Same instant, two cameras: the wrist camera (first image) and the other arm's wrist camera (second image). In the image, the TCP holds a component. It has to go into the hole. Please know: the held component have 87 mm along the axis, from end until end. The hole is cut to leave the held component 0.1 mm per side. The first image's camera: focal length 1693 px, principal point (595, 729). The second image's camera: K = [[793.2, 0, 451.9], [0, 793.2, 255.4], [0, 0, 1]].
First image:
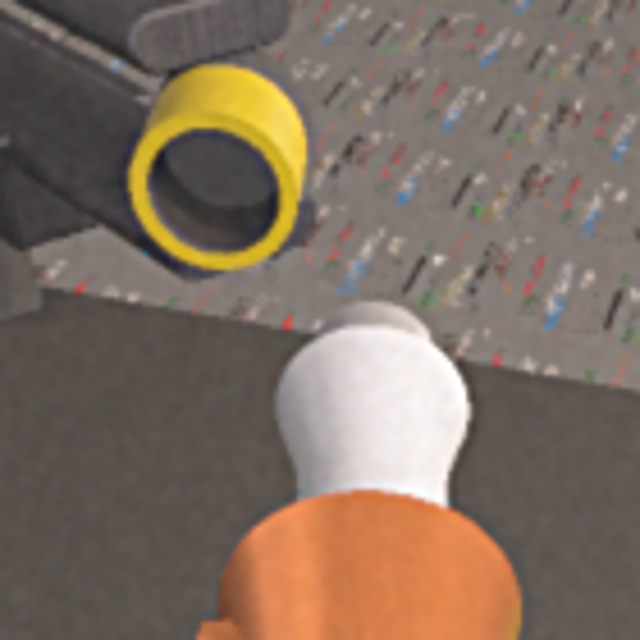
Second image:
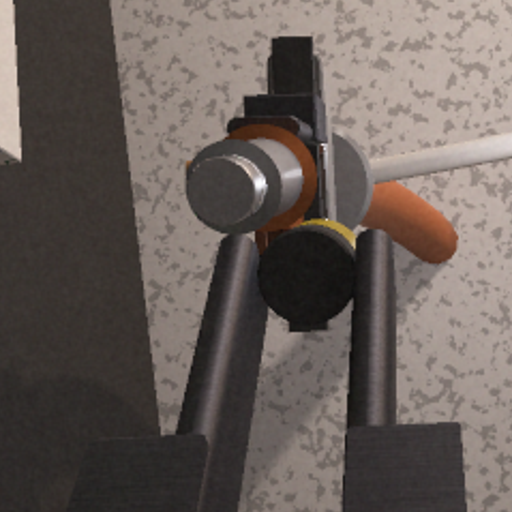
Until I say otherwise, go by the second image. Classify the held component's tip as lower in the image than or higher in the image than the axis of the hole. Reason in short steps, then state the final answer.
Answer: Tip at (220, 191), hole at (321, 262)
Gap along the axis ≈ 1.0 mm
Pushed straight in, it lands at (219, 191)
Its miss has a component of 70.7 px toward the top of the picture
Scale that way ≈ 4.36 px/mm
Offset = 70.7 / 4.36 = 16.2 mm
Answer: Higher
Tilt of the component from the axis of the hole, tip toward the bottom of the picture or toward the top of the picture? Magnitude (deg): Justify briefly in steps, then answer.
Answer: Tip at (220, 191)
50 mm back along its center line: (259, 179)
If it were straight, that would be at (263, 185)
The difference has a component of 6.0 px toward the top of the picture
At about 3.45 px/mm, that's 6.0 / 3.45 = 1.7 mm
Its tail end leans asin(1.7 / 50) = 2° that way, so its tip points toward the bottom of the picture
Answer: 2 degrees down
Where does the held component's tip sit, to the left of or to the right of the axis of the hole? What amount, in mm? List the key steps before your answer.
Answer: Tip at (220, 191), hole at (321, 262)
Gap along the axis ≈ 1.0 mm
Pushed straight in, it lands at (219, 191)
Its miss has a component of 99.9 px to the left
Scale that way ≈ 4.4 px/mm
Offset = 99.9 / 4.4 = 22.7 mm
Answer: 22.7 mm left
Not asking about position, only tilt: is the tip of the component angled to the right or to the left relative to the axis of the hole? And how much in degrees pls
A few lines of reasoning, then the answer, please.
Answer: Tip at (220, 191)
50 mm back along its center line: (259, 179)
If it were straight, that would be at (263, 185)
The difference has a component of 3.9 px to the left
At about 3.47 px/mm, that's 3.9 / 3.47 = 1.1 mm
Its tail end leans asin(1.1 / 50) = 1° that way, so its tip points to the right
Answer: 1 degree right
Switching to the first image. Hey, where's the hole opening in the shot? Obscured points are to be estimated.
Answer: (214, 192)
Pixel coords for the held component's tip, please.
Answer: (373, 354)
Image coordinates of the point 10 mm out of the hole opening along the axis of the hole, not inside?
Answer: (204, 228)
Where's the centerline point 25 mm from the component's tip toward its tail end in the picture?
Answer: (372, 460)
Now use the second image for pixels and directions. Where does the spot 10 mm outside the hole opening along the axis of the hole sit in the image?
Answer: (326, 257)
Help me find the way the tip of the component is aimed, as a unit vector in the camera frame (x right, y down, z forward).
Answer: [0.06, 0.15, -0.99]
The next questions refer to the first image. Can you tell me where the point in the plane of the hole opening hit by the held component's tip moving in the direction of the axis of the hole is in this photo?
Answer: (373, 350)
